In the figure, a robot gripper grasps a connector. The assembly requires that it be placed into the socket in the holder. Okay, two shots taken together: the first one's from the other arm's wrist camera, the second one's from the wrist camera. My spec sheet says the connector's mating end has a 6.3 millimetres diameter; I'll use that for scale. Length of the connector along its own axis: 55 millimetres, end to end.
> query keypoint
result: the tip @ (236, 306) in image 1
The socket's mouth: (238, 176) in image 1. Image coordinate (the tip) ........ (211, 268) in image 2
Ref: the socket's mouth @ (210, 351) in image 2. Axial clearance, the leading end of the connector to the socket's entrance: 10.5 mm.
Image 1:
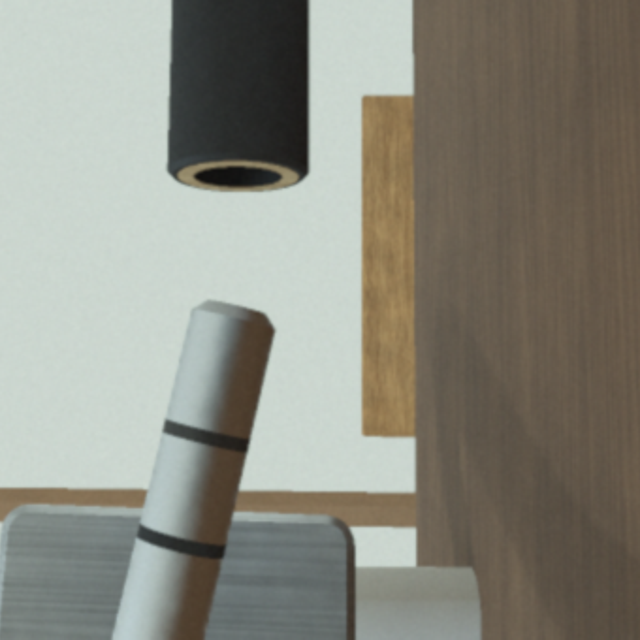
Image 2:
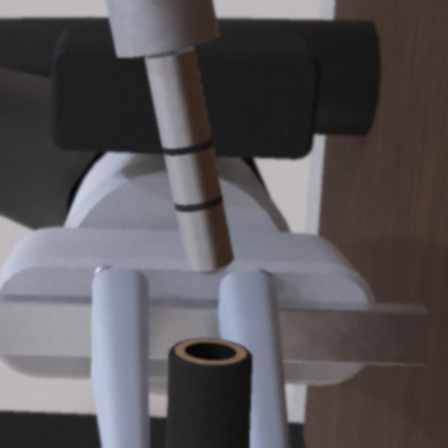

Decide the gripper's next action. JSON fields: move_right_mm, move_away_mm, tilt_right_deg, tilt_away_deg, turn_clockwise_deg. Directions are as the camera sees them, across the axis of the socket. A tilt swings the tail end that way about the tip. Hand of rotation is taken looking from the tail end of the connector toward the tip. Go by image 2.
{"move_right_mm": 0.2, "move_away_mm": -2.4, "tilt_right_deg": 12, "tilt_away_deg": 6, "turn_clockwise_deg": 0}
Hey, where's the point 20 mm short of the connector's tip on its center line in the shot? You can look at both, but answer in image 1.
(171, 582)
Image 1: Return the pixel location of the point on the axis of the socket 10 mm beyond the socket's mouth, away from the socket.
(236, 305)
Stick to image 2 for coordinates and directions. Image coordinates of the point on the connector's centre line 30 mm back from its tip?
(168, 45)
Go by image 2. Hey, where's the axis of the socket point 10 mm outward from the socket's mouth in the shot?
(212, 276)
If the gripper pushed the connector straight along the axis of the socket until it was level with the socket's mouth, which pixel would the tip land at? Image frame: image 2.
(209, 344)
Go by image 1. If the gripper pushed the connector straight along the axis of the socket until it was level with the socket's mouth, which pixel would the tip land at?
(238, 168)
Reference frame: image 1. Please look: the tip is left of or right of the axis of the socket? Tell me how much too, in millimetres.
0.0 mm
